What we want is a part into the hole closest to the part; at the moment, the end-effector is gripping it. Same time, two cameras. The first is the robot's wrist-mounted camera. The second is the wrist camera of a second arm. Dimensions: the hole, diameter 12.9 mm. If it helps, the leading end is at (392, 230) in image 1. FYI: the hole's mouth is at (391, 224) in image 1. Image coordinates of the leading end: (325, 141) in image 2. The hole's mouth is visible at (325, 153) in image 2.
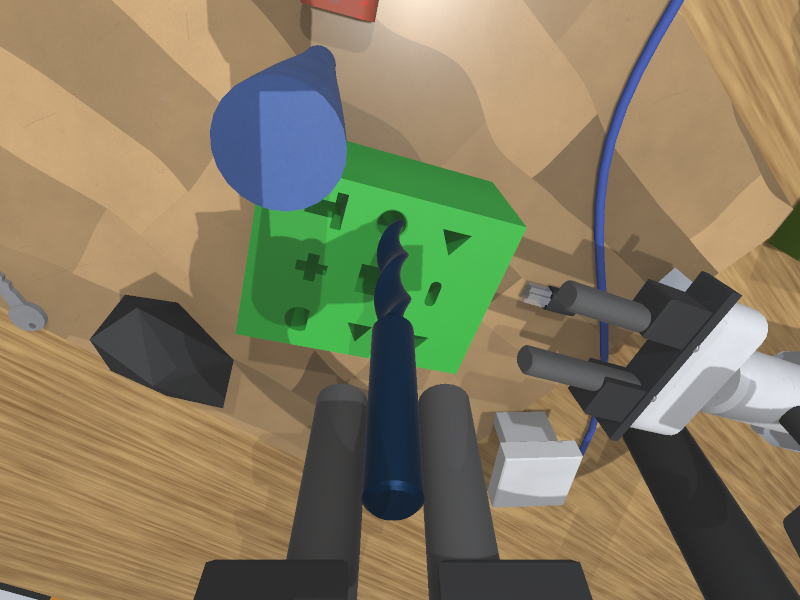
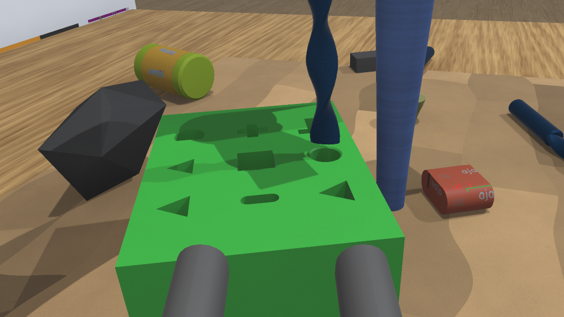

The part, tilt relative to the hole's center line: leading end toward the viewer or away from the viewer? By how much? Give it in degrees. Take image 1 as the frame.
1 degree away
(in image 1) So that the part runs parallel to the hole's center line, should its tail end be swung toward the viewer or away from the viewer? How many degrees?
1 degree away
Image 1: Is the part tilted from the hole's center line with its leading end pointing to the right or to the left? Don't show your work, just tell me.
Right
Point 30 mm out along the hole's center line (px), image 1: (397, 256)
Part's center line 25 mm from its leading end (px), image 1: (392, 257)
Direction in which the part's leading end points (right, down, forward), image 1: [0.00, -0.54, 0.84]
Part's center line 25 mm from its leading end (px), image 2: (322, 83)
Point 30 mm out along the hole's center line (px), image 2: (324, 86)
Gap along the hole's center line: 5.7 mm
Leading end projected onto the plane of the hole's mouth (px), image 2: (325, 153)
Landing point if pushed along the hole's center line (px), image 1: (391, 225)
